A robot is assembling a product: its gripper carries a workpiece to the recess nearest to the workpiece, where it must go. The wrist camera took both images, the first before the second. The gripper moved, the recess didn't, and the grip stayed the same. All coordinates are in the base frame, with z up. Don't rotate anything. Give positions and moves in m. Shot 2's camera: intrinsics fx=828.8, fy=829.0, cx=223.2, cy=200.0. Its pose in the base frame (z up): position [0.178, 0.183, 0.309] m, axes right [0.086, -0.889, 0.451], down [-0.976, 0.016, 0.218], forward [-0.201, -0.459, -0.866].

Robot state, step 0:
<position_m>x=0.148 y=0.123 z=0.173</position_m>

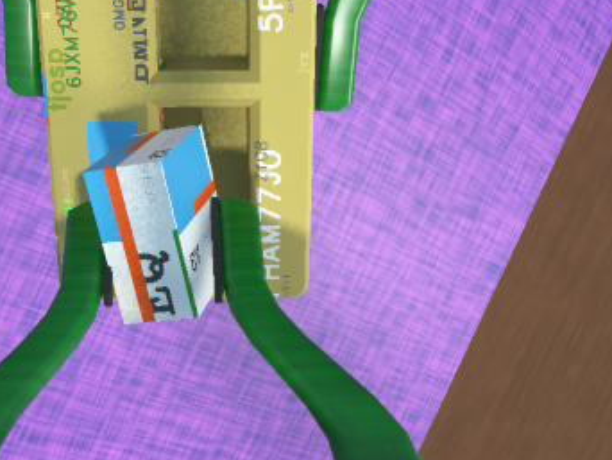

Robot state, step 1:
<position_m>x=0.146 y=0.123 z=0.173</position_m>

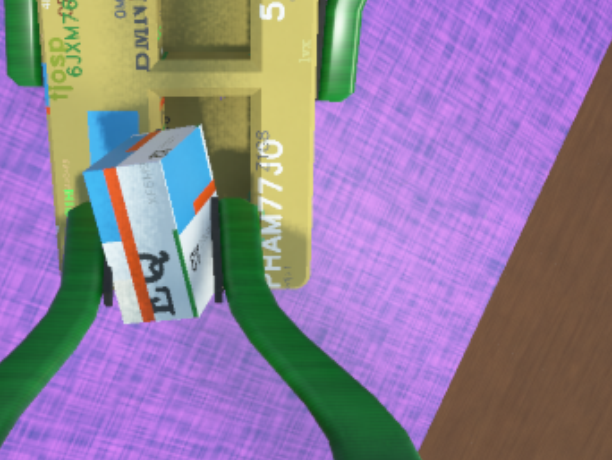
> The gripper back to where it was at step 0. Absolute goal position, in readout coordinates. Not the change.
x=0.148 y=0.123 z=0.173
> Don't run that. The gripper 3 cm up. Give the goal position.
x=0.146 y=0.123 z=0.203
